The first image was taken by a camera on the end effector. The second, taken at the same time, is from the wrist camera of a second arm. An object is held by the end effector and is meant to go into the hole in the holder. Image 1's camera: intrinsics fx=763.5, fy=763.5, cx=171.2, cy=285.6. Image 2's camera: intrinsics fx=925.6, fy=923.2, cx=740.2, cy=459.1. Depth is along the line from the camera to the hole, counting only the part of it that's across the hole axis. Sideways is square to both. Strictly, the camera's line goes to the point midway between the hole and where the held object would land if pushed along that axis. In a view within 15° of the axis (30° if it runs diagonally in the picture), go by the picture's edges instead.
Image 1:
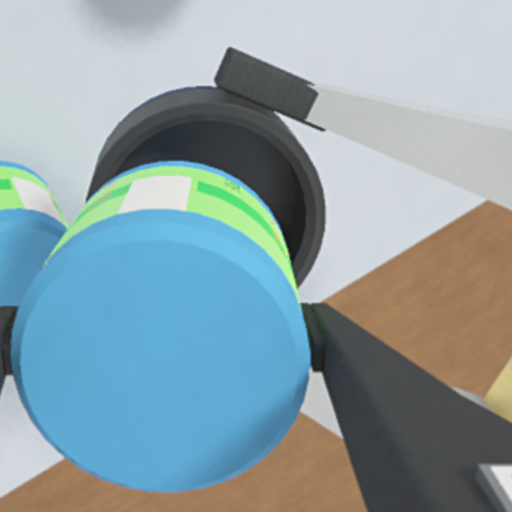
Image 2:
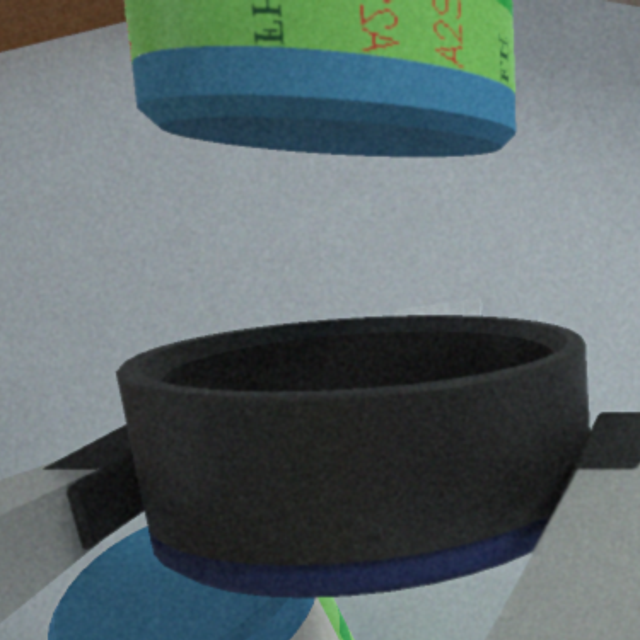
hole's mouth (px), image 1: (205,224)
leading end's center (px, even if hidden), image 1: (176,268)
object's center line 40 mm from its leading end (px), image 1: (160,354)
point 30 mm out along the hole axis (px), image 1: (213,274)
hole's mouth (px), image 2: (369,346)
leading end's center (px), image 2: (341,140)
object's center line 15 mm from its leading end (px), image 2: (332,18)
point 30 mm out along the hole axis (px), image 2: (339,108)
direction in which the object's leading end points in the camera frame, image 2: [-0.02, 0.98, 0.21]
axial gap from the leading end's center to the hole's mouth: 26 mm
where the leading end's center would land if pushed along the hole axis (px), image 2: (365,338)
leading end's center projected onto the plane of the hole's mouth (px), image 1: (174,225)

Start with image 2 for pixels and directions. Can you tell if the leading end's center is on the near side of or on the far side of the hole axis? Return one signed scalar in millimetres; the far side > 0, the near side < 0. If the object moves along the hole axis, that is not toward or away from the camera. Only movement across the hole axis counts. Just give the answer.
7

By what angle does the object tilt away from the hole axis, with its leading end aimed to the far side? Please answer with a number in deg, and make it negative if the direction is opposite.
-4.5

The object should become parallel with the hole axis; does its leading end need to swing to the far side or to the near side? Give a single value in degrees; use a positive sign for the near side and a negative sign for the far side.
-4.5

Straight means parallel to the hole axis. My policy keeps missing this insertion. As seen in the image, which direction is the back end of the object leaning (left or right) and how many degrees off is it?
Right, 3.0 degrees

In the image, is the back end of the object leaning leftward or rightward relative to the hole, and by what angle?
Rightward, 3.0°
